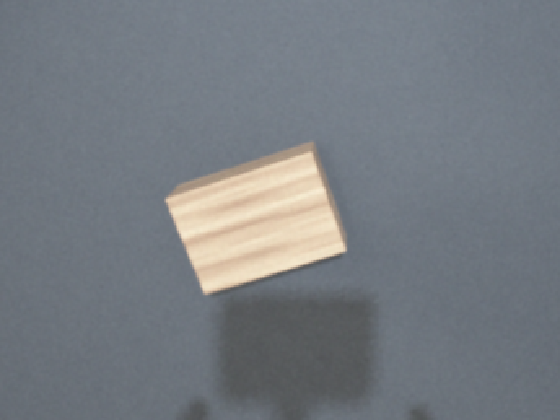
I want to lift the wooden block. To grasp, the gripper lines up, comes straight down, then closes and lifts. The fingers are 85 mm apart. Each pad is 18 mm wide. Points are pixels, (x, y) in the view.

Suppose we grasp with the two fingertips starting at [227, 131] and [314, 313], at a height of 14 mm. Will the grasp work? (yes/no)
yes
